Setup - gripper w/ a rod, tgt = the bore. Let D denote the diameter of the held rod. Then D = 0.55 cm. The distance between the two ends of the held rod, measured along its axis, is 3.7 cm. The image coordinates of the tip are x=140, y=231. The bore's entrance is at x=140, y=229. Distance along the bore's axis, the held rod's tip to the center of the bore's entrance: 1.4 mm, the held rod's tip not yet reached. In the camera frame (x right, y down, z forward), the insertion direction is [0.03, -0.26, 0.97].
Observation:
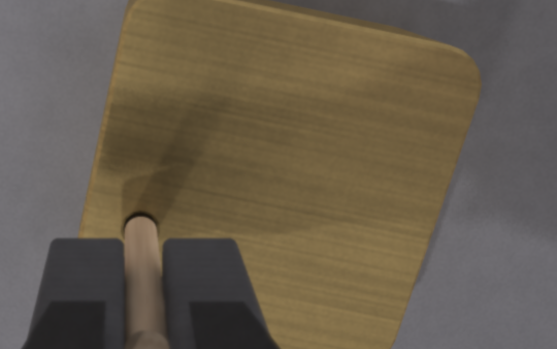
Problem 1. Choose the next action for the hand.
It's lined up and straight, so guide it straight in.
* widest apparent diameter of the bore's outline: 34 px
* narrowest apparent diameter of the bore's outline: 31 px
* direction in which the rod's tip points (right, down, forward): [0.03, -0.26, 0.97]
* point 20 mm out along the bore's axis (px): x=141, y=281
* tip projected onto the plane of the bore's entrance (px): x=140, y=228
